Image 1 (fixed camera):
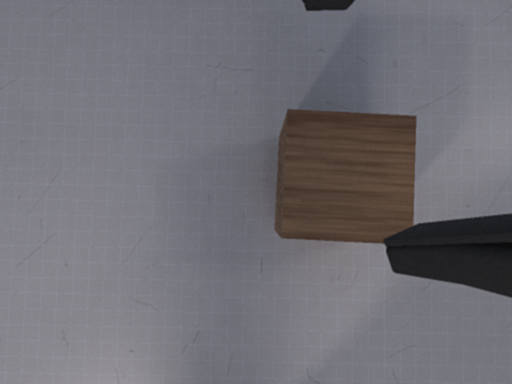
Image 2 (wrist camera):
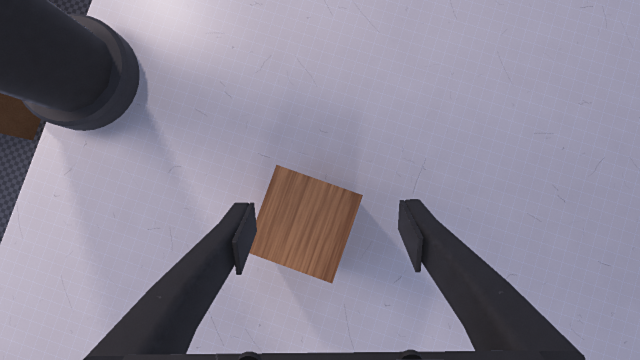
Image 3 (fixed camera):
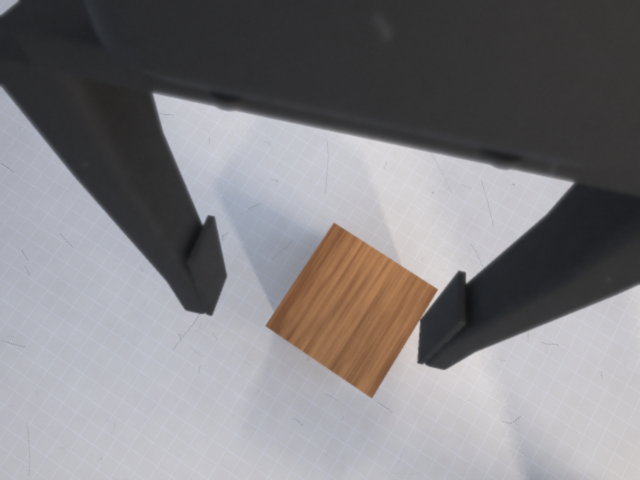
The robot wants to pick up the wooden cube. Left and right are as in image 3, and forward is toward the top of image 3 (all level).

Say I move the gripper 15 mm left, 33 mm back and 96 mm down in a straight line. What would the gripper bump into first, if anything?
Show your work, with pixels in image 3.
Path of the gripper's tip: (318, 318) to (292, 371)
Height above the table: 110 mm to 14 mm
After 52 mm, a finger hits the wooden cube at (397, 356).
Answer: The wooden cube
